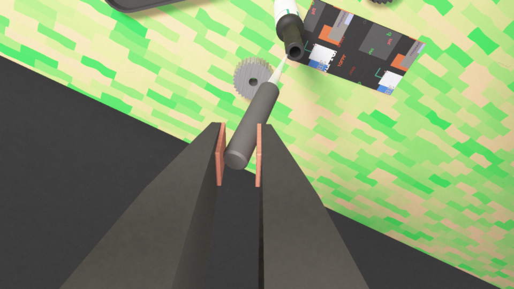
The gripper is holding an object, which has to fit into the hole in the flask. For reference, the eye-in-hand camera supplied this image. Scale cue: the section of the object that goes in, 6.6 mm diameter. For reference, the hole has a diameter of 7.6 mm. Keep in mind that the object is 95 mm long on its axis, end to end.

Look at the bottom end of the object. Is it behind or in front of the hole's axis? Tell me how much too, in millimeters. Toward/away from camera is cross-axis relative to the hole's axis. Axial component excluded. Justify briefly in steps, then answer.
Leading end at (286, 55), hole at (295, 52)
Gap along the axis ≈ 8.4 mm
Pushed straight in, it lands at (286, 50)
Its miss has a component of 3.8 px toward the viewer
Scale that way ≈ 1.49 px/mm
Offset = 3.8 / 1.49 = 2.6 mm
Final answer: In front, 2.6 mm
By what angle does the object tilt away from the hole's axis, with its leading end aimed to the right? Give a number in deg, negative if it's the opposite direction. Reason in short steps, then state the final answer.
Leading end at (286, 55)
50 mm back along its center line: (264, 100)
If it were straight, that would be at (292, 92)
The difference has a component of 29.7 px to the left
At about 1.96 px/mm, that's 29.7 / 1.96 = 15.2 mm
Its back end leans asin(15.2 / 50) = 18° that way, so its leading end points to the right
Final answer: 18
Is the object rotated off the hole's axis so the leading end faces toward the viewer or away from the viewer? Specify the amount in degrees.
Toward, 3 degrees
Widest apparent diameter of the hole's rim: 12 px
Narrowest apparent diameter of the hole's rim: 11 px
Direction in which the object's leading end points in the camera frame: [0.30, -0.68, 0.67]
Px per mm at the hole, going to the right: 1.6
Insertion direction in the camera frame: [0.02, -0.62, 0.79]
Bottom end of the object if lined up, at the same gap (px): (296, 56)
